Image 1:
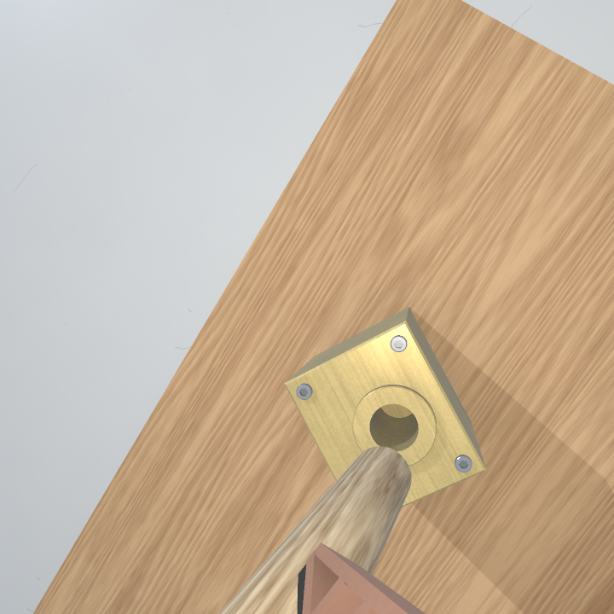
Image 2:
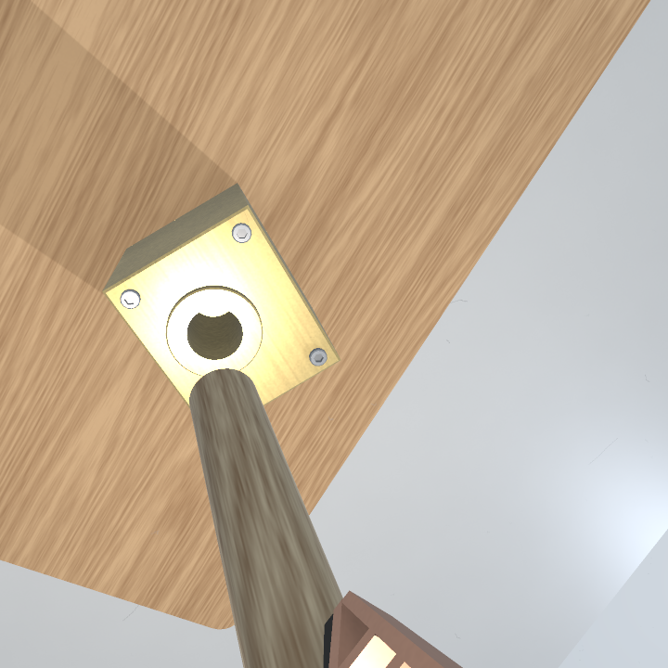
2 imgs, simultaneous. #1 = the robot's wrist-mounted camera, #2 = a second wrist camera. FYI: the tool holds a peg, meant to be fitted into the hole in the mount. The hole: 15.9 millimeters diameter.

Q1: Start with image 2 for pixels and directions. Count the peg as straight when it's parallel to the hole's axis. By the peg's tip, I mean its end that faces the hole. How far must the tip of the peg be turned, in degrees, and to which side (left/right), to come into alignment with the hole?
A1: 7 degrees, right
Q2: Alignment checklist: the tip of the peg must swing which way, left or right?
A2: right
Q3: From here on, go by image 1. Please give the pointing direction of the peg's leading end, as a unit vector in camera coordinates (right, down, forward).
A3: [0.30, 0.00, 0.95]
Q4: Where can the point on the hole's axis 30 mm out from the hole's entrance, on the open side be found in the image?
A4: (389, 458)
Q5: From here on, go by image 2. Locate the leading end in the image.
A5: (223, 398)
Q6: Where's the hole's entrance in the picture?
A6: (215, 334)
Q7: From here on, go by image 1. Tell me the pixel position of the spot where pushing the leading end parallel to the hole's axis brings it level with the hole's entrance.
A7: (390, 427)
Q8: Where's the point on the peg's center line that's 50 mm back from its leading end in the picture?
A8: (328, 558)
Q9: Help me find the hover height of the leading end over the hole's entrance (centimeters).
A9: 4.4 cm
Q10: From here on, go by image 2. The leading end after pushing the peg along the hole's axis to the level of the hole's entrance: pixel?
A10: (219, 334)
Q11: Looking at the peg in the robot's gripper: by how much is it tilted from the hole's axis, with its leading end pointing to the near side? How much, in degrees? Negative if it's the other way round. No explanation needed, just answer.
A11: 4
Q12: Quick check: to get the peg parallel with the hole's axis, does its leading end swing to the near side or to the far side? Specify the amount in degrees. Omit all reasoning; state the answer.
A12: Far side, 4°
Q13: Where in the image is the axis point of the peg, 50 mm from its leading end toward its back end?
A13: (272, 556)
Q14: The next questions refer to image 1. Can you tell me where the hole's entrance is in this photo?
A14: (393, 427)
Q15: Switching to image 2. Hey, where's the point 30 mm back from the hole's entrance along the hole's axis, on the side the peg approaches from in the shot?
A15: (217, 374)
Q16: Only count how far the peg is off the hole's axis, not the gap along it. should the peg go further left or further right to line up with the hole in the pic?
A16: further left
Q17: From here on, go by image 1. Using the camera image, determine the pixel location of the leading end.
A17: (381, 476)
